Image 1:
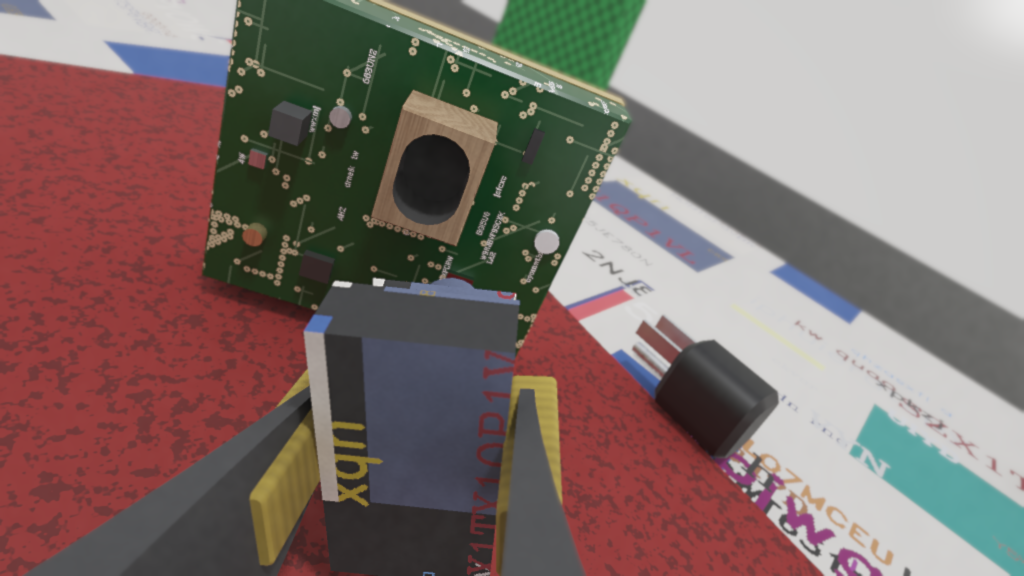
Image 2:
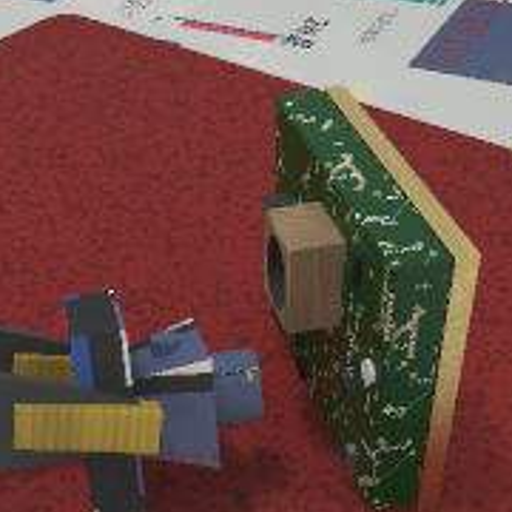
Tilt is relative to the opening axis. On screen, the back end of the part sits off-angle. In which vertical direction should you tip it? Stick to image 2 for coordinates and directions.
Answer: Down

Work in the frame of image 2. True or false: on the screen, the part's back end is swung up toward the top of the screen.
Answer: True

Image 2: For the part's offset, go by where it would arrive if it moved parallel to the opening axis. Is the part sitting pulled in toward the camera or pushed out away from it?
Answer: Pushed out away from the camera, 6 mm.

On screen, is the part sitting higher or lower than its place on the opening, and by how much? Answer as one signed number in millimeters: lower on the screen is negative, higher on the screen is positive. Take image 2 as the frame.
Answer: -29 mm

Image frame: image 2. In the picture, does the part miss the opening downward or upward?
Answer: It misses downward in the picture.

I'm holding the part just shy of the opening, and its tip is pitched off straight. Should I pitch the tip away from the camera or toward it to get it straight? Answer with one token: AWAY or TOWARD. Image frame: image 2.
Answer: AWAY

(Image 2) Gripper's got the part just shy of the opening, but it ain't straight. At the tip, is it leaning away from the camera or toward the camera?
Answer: Toward

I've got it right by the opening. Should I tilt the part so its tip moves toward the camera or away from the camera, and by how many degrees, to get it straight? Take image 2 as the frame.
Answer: Tip away from the camera, 2°
